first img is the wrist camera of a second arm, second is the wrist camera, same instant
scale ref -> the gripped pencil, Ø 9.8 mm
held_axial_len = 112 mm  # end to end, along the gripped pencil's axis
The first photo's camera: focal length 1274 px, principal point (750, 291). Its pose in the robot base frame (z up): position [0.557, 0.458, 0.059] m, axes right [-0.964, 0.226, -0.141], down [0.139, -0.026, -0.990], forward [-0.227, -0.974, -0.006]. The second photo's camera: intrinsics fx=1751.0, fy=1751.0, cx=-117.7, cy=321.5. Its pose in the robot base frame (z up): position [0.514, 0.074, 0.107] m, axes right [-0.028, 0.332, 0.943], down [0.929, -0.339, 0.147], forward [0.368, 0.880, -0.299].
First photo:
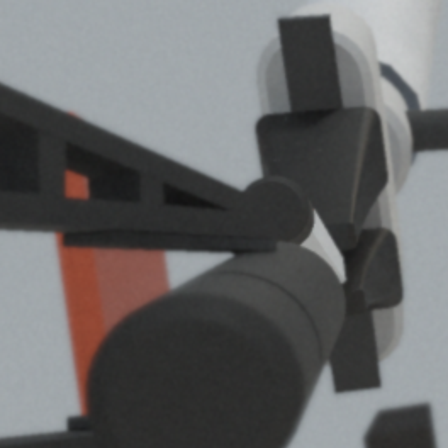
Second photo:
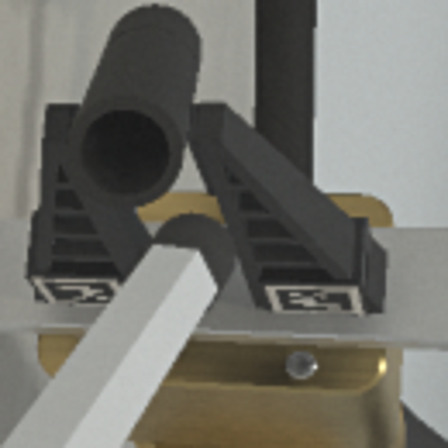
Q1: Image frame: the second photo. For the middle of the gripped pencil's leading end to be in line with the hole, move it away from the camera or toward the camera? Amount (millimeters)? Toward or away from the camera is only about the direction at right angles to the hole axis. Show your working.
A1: Leading end at (196, 250), hole at (124, 153)
Gap along the axis ≈ 30.1 mm
Pushed straight in, it lands at (206, 175)
Its miss has a component of 6.6 px away from the camera
Scale that way ≈ 7.34 px/mm
Offset = 6.6 / 7.34 = 0.9 mm
=> toward, 0.9 mm
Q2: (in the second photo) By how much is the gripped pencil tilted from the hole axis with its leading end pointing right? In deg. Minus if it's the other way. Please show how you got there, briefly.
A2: Leading end at (196, 250)
50 mm back along its center line: (73, 429)
If it were straight, that would be at (171, 433)
The difference has a component of 96.8 px left
At about 11.18 px/mm, that's 96.8 / 11.18 = 8.7 mm
Its rear end leans asin(8.7 / 50) = 10° that way, so its leading end points right
=> 10
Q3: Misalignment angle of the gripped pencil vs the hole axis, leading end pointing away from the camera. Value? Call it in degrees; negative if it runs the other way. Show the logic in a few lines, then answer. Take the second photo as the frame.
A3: Leading end at (196, 250)
50 mm back along its center line: (73, 429)
If it were straight, that would be at (171, 433)
The difference has a component of 20.1 px away from the camera
At about 9.99 px/mm, that's 20.1 / 9.99 = 2.0 mm
Its rear end leans asin(2.0 / 50) = 2° that way, so its leading end points toward the camera
=> -2
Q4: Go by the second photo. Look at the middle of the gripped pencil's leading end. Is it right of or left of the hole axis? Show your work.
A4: Leading end at (196, 250), hole at (124, 153)
Gap along the axis ≈ 30.1 mm
Pushed straight in, it lands at (206, 175)
Its miss has a component of 84.2 px right
Scale that way ≈ 7.68 px/mm
Offset = 84.2 / 7.68 = 11.0 mm
=> right
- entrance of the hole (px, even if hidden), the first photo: (278, 305)
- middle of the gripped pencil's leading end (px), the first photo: (272, 208)
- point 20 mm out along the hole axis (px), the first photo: (293, 288)
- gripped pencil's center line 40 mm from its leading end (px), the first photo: (298, 241)
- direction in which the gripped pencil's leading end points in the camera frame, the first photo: [0.25, -0.08, -0.97]
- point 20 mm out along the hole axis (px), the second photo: (111, 198)
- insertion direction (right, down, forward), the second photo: [0.21, -0.37, 0.91]
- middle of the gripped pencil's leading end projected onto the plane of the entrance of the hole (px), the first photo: (245, 218)
